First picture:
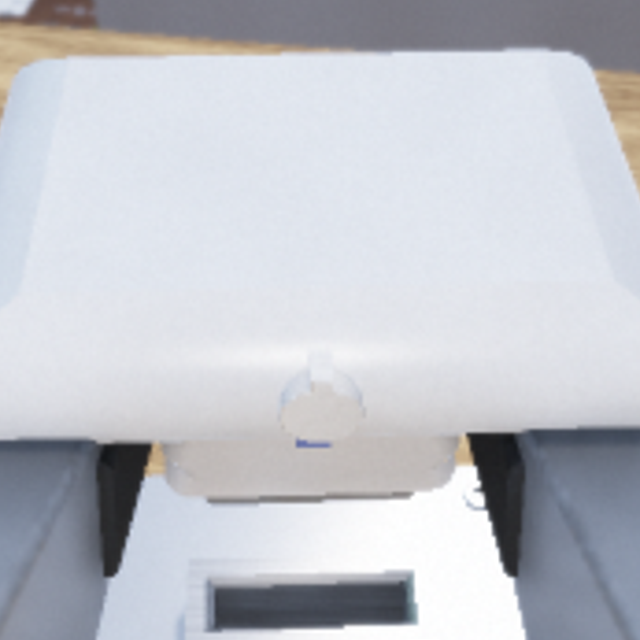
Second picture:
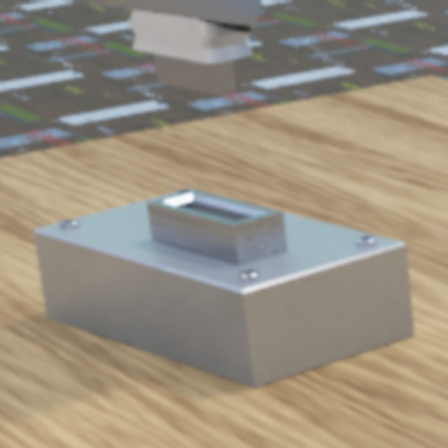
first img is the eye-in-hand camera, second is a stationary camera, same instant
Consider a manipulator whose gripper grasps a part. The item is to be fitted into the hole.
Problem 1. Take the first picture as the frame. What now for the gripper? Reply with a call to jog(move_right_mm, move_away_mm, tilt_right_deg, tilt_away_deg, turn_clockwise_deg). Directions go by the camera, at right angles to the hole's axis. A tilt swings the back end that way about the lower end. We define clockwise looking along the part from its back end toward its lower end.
jog(0.3, 0.5, 0, 0, 0)

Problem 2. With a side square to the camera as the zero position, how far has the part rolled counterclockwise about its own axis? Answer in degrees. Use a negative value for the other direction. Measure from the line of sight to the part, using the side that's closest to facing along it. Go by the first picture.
2

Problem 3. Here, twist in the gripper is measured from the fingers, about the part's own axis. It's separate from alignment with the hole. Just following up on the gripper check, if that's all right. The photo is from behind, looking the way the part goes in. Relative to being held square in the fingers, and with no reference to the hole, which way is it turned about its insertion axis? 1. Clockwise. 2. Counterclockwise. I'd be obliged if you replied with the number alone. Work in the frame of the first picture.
2

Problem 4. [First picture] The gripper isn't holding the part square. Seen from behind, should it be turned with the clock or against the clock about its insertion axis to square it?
It should be turned with the clock.
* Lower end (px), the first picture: [309, 489]
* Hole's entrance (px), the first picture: [311, 600]
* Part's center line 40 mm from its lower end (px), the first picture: [311, 199]
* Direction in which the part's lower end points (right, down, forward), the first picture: [0.00, 0.73, 0.69]
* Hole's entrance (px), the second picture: [214, 207]
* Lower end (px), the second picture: [196, 87]
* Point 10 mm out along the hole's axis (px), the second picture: [207, 157]
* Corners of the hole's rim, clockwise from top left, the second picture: [169, 201], [191, 195], [259, 213], [237, 219]
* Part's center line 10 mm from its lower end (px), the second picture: [190, 35]
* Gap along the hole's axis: 24 mm
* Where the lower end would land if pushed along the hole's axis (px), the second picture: [211, 207]
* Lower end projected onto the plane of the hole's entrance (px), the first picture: [308, 603]
